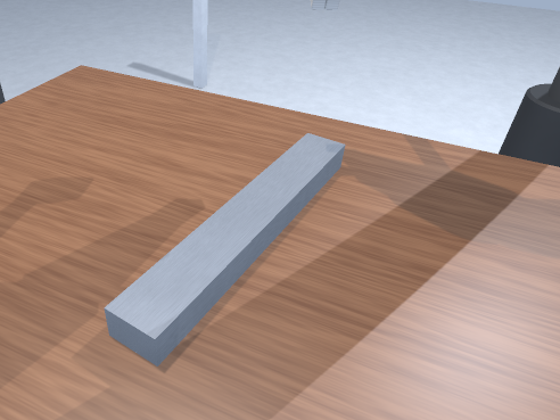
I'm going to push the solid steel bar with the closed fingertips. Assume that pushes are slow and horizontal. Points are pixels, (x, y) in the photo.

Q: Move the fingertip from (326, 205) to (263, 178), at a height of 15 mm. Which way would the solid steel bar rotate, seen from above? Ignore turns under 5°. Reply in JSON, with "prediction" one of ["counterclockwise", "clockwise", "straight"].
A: {"prediction": "counterclockwise"}
